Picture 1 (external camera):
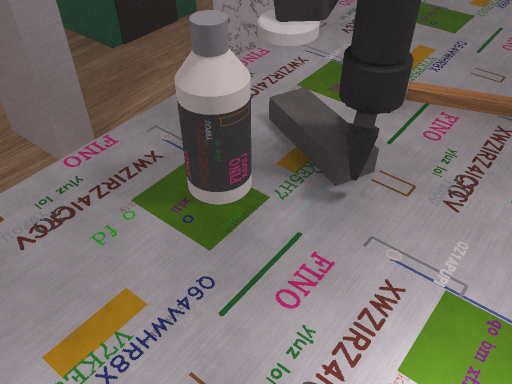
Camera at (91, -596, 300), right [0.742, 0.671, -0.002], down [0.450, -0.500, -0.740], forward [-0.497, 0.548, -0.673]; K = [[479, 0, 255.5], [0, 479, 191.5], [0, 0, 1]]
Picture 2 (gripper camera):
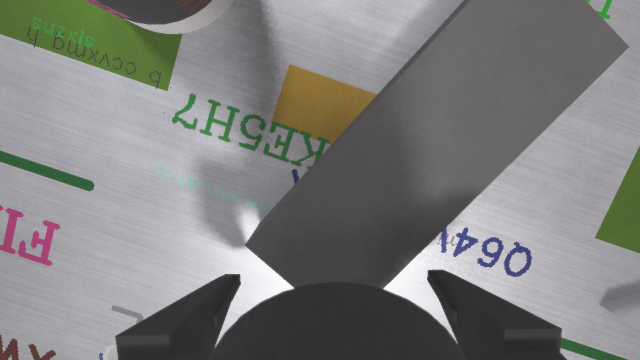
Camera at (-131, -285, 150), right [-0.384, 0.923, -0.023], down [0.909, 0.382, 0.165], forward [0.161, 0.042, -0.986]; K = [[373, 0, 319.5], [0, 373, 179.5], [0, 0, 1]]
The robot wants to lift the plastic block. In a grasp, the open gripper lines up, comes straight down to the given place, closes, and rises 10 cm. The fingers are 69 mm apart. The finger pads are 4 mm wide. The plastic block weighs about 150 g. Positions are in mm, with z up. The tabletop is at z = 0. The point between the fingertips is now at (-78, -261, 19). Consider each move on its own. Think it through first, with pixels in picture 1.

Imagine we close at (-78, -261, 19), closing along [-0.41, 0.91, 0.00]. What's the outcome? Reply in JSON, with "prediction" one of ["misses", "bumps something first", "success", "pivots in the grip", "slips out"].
Open fingertips: (354, 177) and (365, 134)
Their height above the table: 19 mm
Way in: clear.
The fingers overlap it by 9 mm from their tips.
They meet a corner or a slope.
That's too steep for friction to hold.
Answer: {"prediction": "slips out"}

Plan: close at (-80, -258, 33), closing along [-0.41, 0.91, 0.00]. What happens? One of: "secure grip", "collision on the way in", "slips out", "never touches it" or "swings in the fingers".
Open fingertips: (356, 162) and (367, 121)
Their height above the table: 33 mm
Way in: clear.
Between the pads: nothing. They close 5 mm short of it.
Answer: never touches it
